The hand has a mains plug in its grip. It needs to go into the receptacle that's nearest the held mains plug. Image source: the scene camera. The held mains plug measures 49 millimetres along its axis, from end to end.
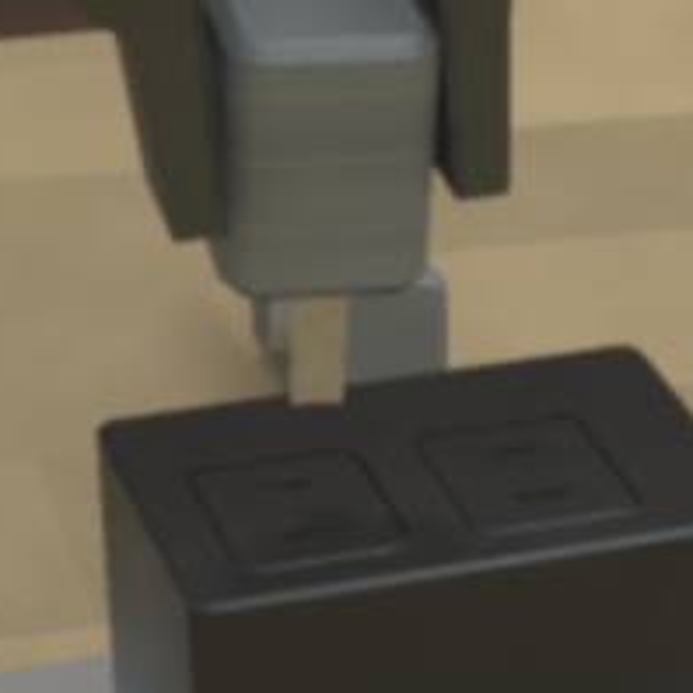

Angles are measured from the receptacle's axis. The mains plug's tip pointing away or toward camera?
away
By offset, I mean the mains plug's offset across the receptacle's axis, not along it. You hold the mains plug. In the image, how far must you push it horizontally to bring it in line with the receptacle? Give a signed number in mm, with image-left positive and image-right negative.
+1.6 mm
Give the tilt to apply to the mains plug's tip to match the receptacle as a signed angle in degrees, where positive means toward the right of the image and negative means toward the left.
+4°
